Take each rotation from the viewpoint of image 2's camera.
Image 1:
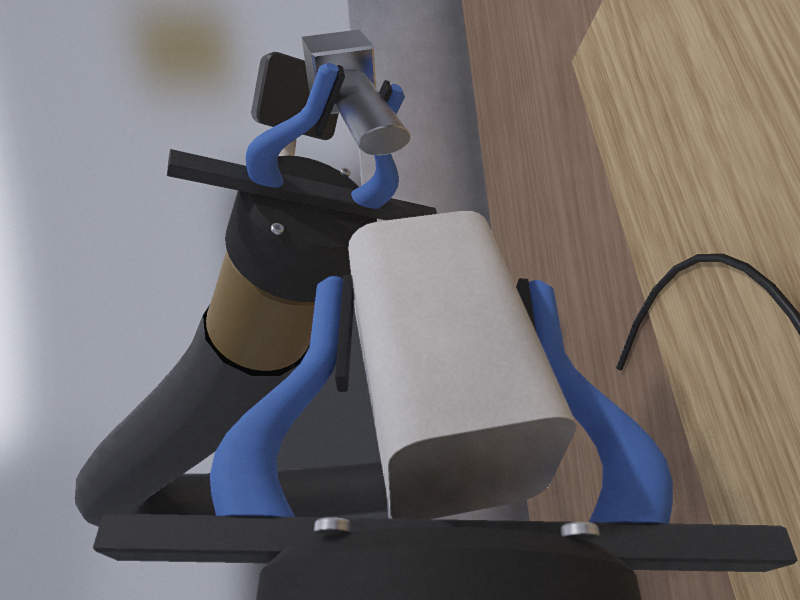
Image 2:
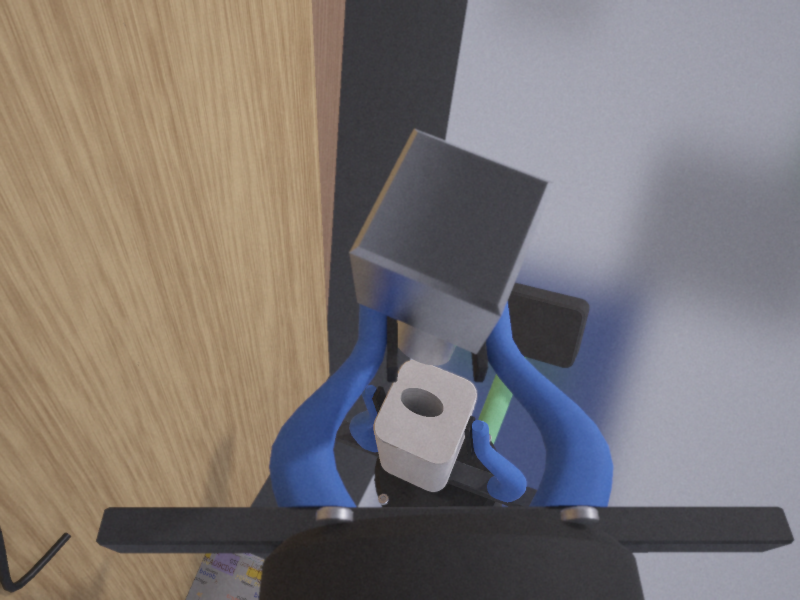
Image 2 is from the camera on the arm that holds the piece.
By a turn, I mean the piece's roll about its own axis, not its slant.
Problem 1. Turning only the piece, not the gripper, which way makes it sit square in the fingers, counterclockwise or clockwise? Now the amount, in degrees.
24.2° counterclockwise
